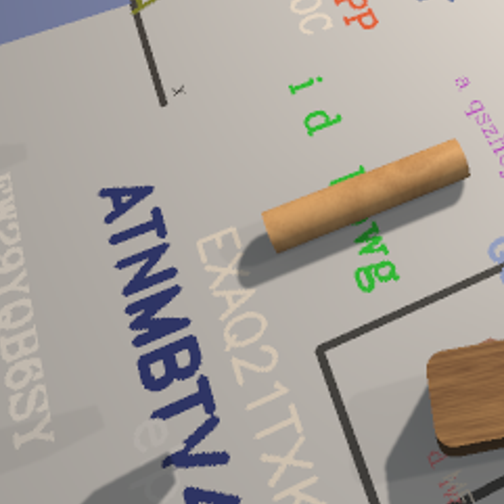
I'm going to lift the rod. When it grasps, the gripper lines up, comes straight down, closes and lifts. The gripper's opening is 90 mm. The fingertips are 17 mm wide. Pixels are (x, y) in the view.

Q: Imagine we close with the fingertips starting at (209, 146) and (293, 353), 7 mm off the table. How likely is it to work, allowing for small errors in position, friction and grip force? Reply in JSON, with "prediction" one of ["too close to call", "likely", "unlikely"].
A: {"prediction": "too close to call"}
